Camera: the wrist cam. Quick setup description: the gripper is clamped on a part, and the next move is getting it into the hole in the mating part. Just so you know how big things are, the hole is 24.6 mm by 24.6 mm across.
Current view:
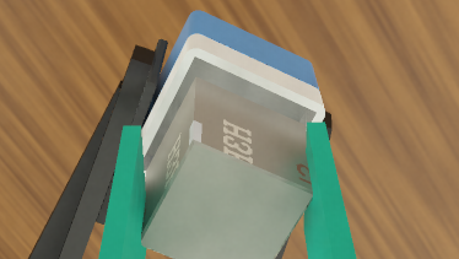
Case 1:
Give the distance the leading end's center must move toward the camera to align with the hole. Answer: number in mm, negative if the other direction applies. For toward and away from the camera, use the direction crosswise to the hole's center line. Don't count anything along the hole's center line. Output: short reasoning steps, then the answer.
Leading end at (223, 147), hole at (226, 140)
Gap along the axis ≈ 1.1 mm
Pushed straight in, it lands at (223, 145)
Its miss has a component of 4.4 px away from the camera
Scale that way ≈ 4.91 px/mm
Offset = 4.4 / 4.91 = 0.9 mm
=> 0.9
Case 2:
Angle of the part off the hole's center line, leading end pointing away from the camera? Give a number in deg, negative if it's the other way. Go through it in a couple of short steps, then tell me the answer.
Leading end at (223, 147)
20 mm back along its center line: (224, 206)
If it were straight, that would be at (224, 198)
The difference has a component of 7.5 px away from the camera
At about 5.36 px/mm, that's 7.5 / 5.36 = 1.4 mm
Its tail end leans asin(1.4 / 20) = 4° that way, so its leading end points toward the camera
=> -4
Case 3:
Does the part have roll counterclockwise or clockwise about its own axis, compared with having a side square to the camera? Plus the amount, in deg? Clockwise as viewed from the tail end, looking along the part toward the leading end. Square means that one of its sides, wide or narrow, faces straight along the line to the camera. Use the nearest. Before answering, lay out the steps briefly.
Across its leading end, its midline runs from (172, 125) to (274, 169)
Square to the camera, that would run from (167, 148) to (280, 146)
So it's rolled about 27° clockwise
=> Clockwise, 27°
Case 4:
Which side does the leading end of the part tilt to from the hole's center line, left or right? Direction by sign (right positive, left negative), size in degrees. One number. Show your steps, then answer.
Leading end at (223, 147)
20 mm back along its center line: (224, 206)
If it were straight, that would be at (224, 198)
The difference has a component of 0.3 px left
At about 6.07 px/mm, that's 0.3 / 6.07 = 0.0 mm
Its tail end leans asin(0.0 / 20) = 0° that way
=> 0
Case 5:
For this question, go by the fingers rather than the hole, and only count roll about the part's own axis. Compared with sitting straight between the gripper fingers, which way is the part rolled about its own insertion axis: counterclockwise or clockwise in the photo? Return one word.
clockwise
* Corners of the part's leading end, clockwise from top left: (197, 78), (301, 124), (248, 211), (149, 169)
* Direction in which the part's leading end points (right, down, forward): [0.03, -0.47, 0.88]
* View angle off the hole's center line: 24°
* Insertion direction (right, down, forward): [0.03, -0.41, 0.91]
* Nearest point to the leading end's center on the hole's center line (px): (226, 143)
